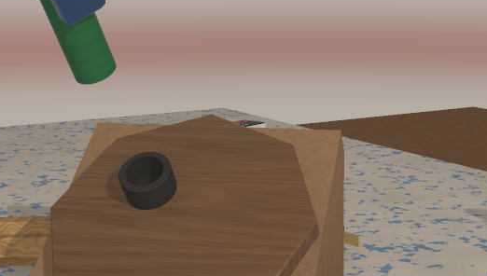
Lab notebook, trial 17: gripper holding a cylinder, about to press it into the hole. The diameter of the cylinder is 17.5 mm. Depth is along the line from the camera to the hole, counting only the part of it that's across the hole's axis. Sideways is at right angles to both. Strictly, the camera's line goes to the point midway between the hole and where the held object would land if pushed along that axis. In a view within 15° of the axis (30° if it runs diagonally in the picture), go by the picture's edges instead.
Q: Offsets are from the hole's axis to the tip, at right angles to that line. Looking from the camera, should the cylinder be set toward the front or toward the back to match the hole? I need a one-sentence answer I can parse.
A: It should be set toward the back.

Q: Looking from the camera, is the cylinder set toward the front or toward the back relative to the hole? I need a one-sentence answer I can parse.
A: It is set toward the front.

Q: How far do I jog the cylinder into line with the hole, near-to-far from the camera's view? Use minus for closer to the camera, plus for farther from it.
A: +5.3 mm

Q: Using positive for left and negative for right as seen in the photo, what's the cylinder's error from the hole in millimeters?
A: +4.5 mm

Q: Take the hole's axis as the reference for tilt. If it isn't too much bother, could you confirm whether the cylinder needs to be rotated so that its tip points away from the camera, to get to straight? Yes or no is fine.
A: Yes

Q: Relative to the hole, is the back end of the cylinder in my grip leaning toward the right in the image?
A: No

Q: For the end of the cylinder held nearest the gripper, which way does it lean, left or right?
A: left

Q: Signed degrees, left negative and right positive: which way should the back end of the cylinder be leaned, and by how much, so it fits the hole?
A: +2°
